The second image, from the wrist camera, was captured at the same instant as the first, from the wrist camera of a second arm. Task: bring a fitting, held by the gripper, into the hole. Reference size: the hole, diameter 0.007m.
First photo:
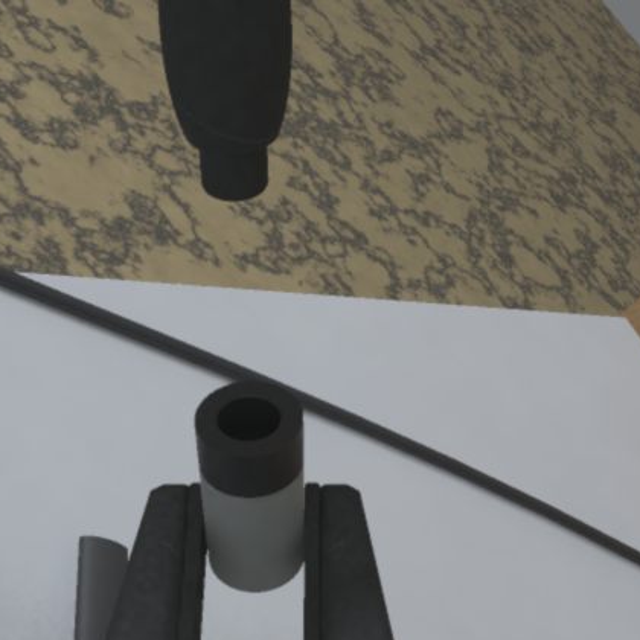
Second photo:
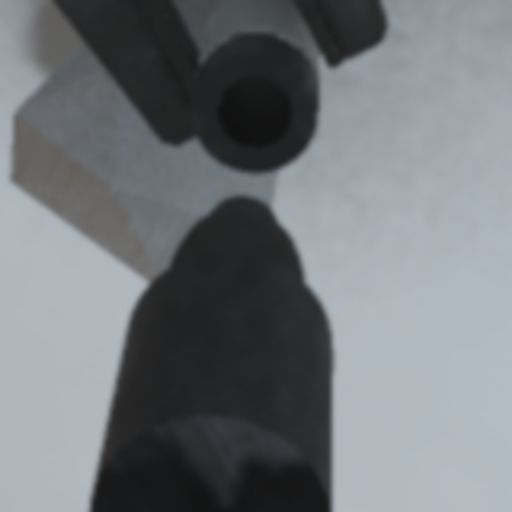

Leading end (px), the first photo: [235, 184]
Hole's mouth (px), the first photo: [248, 417]
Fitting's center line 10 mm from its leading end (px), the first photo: [229, 81]
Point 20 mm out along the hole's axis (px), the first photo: [240, 267]
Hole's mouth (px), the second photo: [254, 113]
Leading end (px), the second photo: [242, 229]
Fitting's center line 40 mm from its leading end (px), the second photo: [217, 454]
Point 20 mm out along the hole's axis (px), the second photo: [246, 189]
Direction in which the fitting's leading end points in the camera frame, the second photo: [0.02, -0.40, 0.91]
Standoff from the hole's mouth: 29 mm
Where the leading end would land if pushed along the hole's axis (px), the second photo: [254, 113]
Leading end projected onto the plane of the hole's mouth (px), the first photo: [248, 417]

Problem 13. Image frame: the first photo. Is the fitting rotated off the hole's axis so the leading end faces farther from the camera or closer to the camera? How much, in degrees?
0.0°
